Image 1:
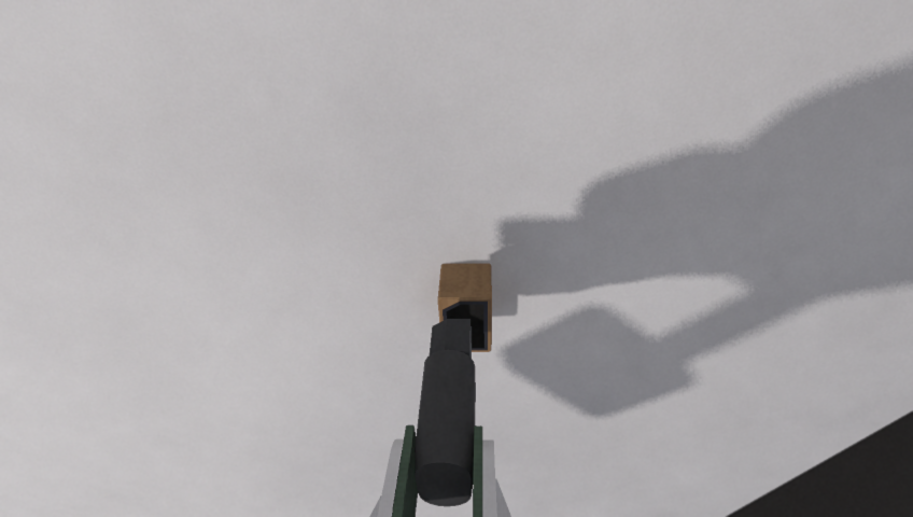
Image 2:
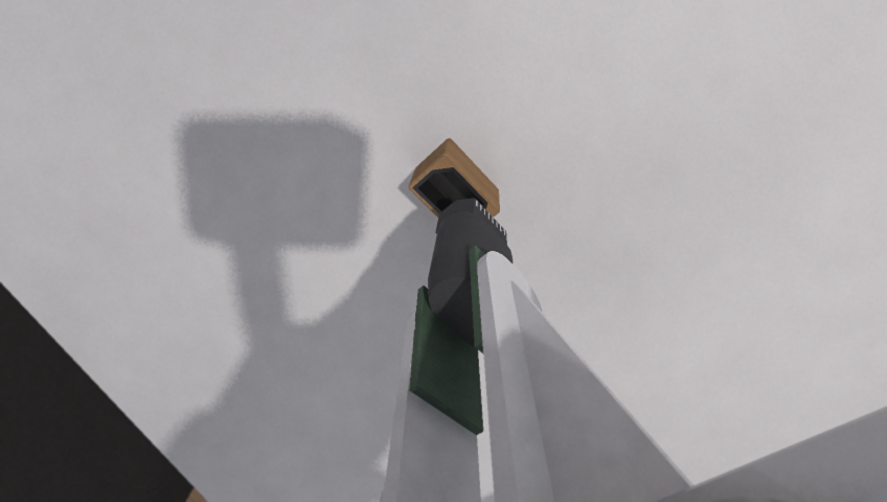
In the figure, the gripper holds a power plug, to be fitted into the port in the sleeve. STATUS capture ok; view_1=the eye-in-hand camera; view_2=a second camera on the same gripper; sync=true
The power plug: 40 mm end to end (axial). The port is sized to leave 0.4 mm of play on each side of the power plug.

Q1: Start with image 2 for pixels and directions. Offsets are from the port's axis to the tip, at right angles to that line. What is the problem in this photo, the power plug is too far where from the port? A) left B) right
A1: B

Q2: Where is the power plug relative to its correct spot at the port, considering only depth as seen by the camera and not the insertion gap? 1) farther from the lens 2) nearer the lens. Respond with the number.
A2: 1

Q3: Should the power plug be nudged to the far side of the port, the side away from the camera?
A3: No
